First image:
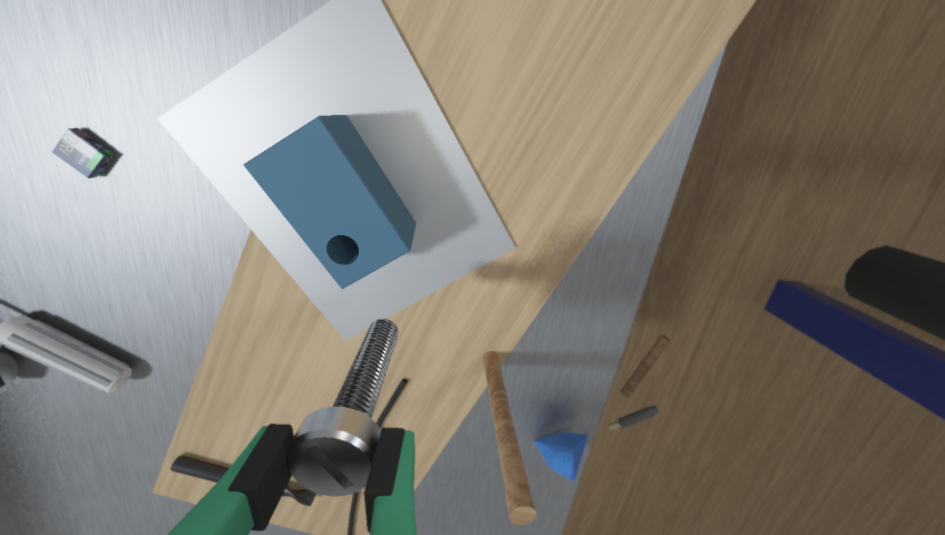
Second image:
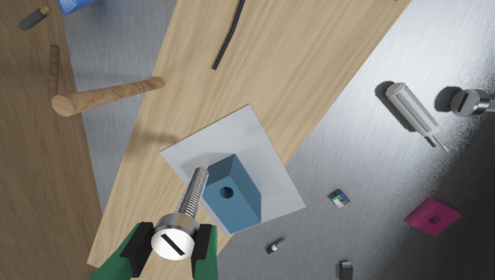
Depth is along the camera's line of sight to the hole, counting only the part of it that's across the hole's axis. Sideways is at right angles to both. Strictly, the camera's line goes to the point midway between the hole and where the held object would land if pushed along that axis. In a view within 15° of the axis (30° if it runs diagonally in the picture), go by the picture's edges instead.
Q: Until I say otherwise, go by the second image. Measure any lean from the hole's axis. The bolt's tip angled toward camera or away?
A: away
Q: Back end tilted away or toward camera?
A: toward
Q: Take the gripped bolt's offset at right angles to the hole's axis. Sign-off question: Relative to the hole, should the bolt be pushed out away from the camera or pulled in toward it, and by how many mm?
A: Out away from the camera, 29.0 mm
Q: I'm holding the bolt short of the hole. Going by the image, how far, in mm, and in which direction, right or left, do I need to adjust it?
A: 33.5 mm, right
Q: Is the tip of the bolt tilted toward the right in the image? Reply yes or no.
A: no
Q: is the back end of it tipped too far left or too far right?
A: right
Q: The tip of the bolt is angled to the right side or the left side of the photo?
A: It is angled to the left side.
